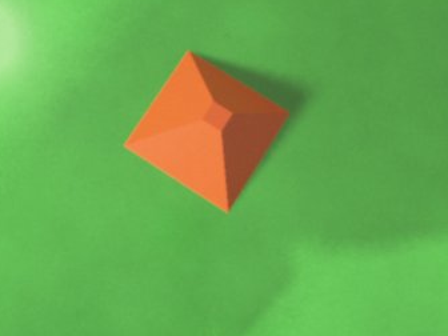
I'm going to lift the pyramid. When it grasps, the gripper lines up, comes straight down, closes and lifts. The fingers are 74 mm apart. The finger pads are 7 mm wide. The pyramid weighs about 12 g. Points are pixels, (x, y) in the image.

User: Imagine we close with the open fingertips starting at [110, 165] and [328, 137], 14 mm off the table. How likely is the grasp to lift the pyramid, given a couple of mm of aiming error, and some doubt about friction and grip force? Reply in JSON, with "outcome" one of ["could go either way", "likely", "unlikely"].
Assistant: {"outcome": "unlikely"}
